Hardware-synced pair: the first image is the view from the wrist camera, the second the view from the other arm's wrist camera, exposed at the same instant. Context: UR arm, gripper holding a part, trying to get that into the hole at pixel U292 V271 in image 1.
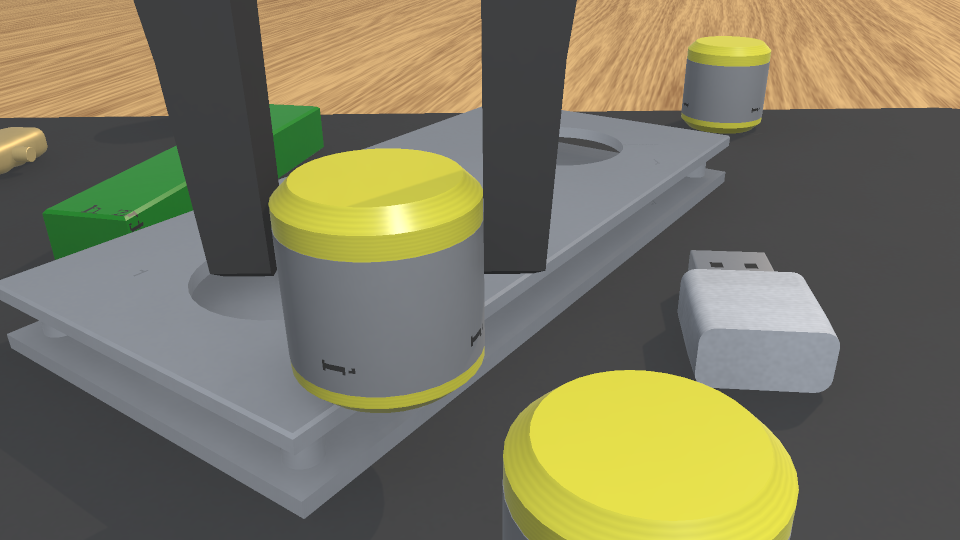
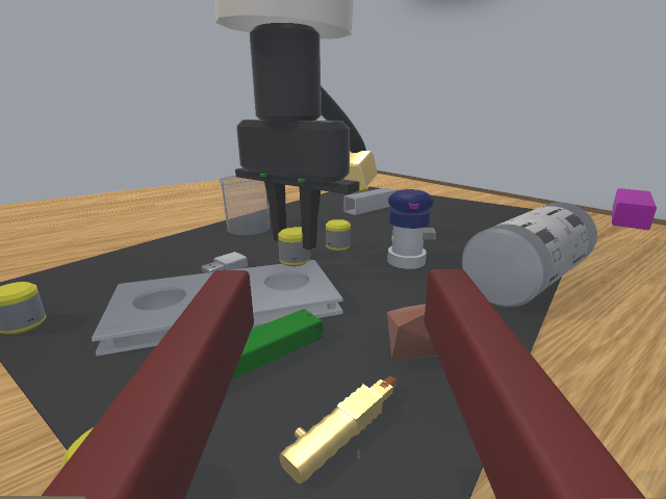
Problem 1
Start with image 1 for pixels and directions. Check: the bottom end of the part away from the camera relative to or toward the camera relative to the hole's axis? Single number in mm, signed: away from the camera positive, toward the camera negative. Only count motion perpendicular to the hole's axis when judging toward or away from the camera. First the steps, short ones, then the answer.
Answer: Image 1: lower end at [390, 366], hole at [292, 271]
Image 2: lower end at [294, 261], hole at [286, 280]
Let g be the gap along the axis, d the offset away from image 1's camera, and s the offset to the right in image 1
s ≈ 11.0 mm
In image 1 it looks -12.2 mm out along the axis: 0.91 g + 0.42 d - 0.02 s = -12.2
In image 2 it looks 13.3 mm out along the axis: 0.9 g - 0.36 d + 0.23 s = 13.3
Solving: g = 0.3 mm, d = -29.2 mm
Final answer: -29.2
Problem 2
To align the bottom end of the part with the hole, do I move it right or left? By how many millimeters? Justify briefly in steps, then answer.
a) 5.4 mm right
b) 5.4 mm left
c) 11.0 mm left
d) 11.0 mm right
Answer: Lower end at [390, 366], hole at [292, 271]
Gap along the axis ≈ 0.2 mm
Pushed straight in, it lands at [390, 367]
Its miss has a component of 86.0 px right
Scale that way ≈ 7.8 px/mm
Offset = 86.0 / 7.8 = 11.0 mm
Final answer: c
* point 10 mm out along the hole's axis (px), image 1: [284, 207]
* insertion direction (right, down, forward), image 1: [0.01, 0.90, 0.43]
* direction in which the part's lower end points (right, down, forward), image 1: [0.01, 0.90, 0.44]
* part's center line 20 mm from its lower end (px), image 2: [293, 235]
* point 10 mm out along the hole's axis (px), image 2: [286, 266]
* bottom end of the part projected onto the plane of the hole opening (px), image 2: [294, 261]
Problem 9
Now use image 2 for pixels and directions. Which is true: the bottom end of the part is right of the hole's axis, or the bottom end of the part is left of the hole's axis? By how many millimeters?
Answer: right, 5.8 mm
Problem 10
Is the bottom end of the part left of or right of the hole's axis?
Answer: right
